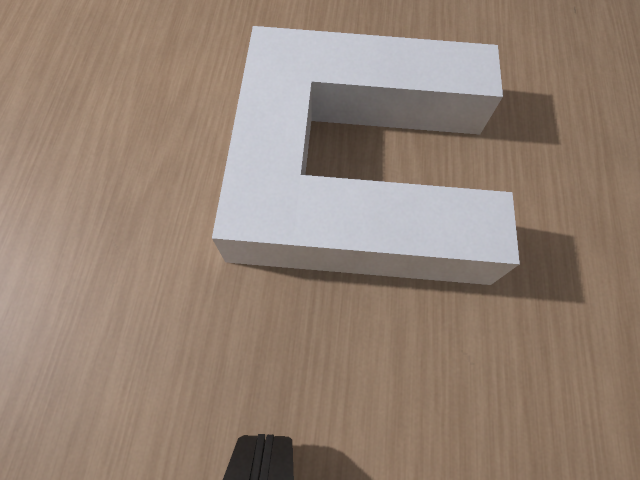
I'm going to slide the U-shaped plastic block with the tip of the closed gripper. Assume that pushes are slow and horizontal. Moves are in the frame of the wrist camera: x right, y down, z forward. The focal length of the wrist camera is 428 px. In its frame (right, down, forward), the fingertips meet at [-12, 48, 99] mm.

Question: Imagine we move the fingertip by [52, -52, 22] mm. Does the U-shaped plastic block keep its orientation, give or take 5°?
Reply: No.
